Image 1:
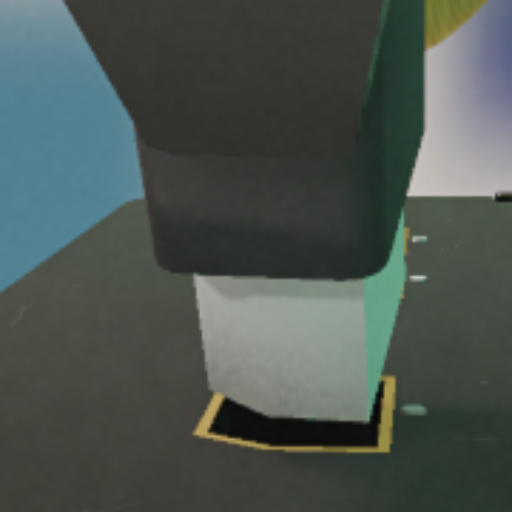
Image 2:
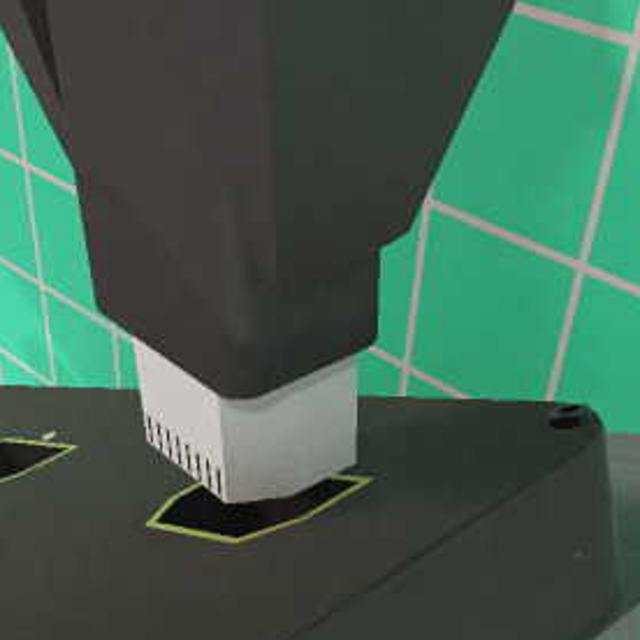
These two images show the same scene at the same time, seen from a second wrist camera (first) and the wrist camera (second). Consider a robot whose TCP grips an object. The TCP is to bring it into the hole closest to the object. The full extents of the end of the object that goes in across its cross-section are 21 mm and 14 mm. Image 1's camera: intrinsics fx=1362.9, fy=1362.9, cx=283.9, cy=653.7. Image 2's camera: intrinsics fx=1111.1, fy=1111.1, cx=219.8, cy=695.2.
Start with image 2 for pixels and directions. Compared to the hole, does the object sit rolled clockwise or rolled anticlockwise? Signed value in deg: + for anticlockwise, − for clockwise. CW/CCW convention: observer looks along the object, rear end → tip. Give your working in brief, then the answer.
Across its tip, its midline runs from (185, 472) to (292, 422)
Matched to the hole, that would run from (190, 476) to (287, 419)
So it's rolled about 7° clockwise
Final answer: -7

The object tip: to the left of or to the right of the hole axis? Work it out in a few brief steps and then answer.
Tip at (240, 447), hole at (245, 501)
Gap along the axis ≈ 6.0 mm
Pushed straight in, it lands at (255, 499)
Its miss has a component of 10.5 px to the right
Scale that way ≈ 9.25 px/mm
Offset = 10.5 / 9.25 = 1.1 mm
Final answer: Right

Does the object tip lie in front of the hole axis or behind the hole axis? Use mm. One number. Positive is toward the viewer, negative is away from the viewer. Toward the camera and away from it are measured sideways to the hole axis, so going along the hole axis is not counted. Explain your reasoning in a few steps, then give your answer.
Image 2: tip at (240, 447), hole at (245, 501)
Image 1: tip at (307, 345), hole at (299, 410)
Let g be the gap along the axis, d the offset away from image 2's camera, and s the offset to the right in image 2
s ≈ 1.1 mm
In image 2 it looks 5.6 mm out along the axis: 0.95 g + 0.32 d = 5.6
In image 1 it looks 0.7 mm across the axis (right is positive): 0.64 d + 0.77 s = 0.7
Solving: g = 6.0 mm, d = -0.2 mm
Final answer: 0.2

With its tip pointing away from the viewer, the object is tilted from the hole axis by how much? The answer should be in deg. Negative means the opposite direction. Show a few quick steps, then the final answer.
If it were straight, the object would be seen about 74° from end-on
It's seen about 56° from end-on
Its rear end leans 74 - 56 = 18° toward the viewer, so its tip points away from the viewer
Final answer: 18

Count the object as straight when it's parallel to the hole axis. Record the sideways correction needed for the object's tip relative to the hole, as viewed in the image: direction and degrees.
Right, 10°

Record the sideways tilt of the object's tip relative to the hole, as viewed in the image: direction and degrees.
Left, 10°
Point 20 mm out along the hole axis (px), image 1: (299, 173)
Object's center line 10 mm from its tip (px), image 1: (300, 241)
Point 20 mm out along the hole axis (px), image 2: (191, 317)
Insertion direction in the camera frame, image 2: [0.28, 0.84, 0.47]
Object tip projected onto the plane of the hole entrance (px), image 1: (307, 413)

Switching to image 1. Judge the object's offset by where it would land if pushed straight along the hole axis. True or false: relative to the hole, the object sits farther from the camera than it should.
False
